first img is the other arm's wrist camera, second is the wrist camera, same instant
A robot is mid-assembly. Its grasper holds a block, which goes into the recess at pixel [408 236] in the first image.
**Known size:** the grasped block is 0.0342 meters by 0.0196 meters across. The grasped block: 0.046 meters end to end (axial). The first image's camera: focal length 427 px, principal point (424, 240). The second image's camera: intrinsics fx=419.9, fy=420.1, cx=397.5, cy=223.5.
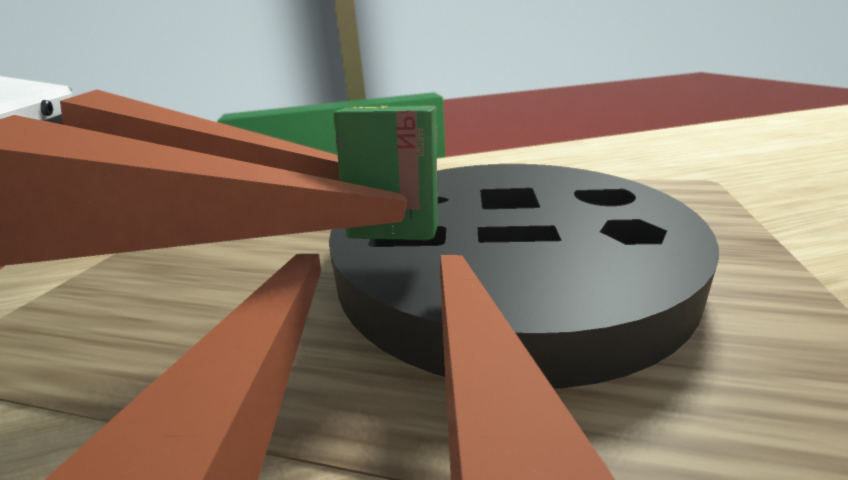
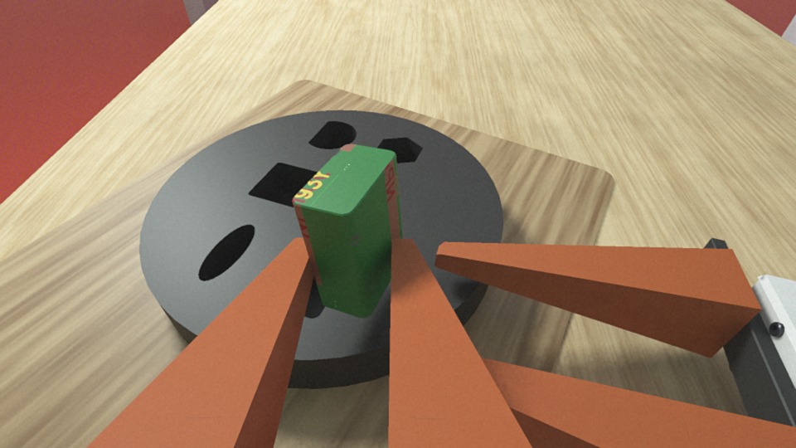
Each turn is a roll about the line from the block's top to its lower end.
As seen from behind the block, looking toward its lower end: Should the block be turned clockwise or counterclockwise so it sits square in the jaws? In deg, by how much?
23.3° counterclockwise
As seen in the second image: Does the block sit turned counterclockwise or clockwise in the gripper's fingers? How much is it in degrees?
23.3° clockwise
